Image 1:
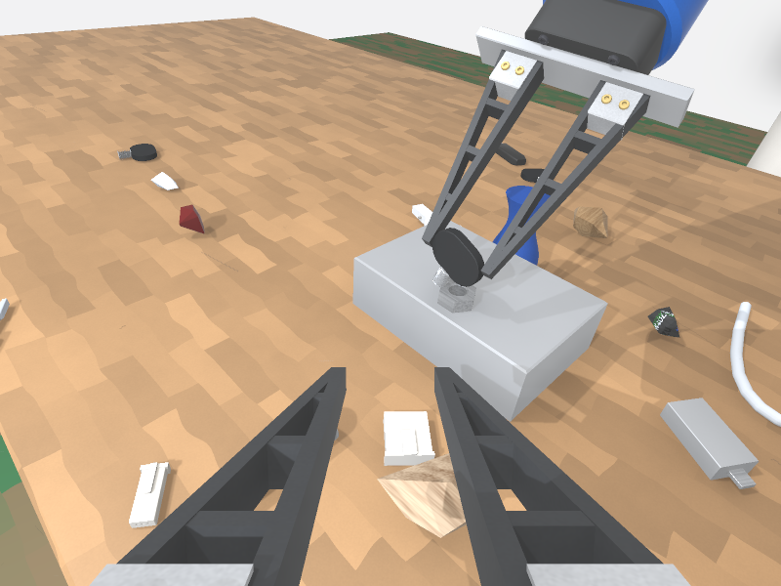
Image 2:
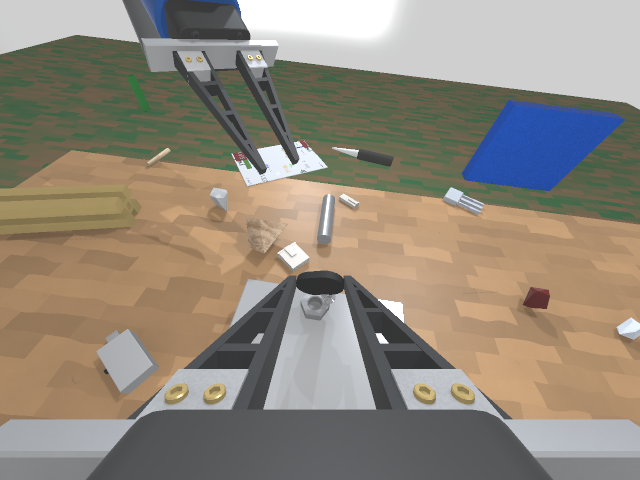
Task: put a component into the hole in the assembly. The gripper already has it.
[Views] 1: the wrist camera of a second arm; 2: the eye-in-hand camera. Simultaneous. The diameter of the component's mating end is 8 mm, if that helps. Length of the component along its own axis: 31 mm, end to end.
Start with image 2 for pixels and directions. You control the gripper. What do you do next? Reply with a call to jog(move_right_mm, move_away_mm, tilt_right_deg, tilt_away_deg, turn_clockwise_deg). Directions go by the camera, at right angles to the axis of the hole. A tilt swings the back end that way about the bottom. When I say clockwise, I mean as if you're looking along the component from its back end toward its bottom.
jog(-9.3, -4.3, 24, 2, 0)
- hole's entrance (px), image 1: (458, 289)
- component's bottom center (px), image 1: (439, 281)
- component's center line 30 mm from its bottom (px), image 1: (466, 245)
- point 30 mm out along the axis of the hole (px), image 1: (467, 238)
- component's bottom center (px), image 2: (330, 298)
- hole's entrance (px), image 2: (315, 302)
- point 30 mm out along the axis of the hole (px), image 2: (318, 280)
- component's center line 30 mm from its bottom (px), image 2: (314, 275)
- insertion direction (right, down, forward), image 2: [-0.07, 0.63, 0.77]
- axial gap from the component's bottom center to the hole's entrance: 1.6 mm
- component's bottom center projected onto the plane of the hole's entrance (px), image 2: (329, 299)
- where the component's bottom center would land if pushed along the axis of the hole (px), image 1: (438, 283)
